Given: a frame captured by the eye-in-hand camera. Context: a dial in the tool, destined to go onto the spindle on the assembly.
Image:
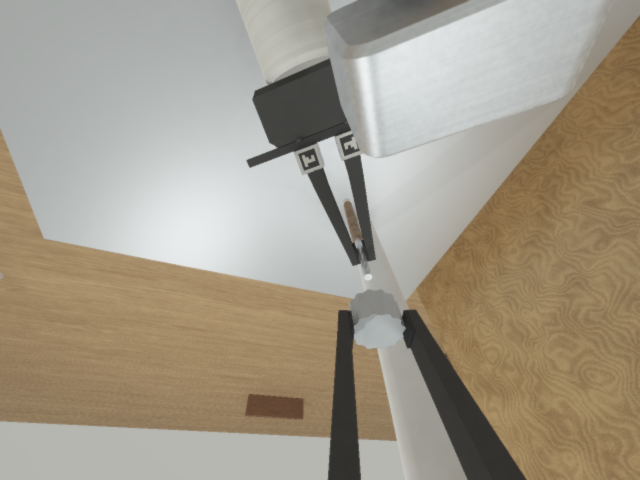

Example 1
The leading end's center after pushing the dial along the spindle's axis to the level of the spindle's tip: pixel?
(364, 276)

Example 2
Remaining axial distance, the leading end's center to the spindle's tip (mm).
30.5 mm

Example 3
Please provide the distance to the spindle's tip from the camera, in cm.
18.3 cm

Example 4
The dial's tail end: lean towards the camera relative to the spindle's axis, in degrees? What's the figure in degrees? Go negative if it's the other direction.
-1

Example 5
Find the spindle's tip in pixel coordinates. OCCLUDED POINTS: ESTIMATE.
(368, 277)

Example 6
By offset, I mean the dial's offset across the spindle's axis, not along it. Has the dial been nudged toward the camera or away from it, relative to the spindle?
Toward it

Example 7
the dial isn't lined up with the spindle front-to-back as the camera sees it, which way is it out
forward, toward the camera

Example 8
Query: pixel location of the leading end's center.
(372, 306)

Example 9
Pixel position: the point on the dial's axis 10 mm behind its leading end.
(375, 319)

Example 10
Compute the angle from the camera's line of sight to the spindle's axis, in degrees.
40

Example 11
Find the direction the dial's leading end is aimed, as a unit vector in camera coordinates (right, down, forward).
[0.03, -0.52, 0.86]
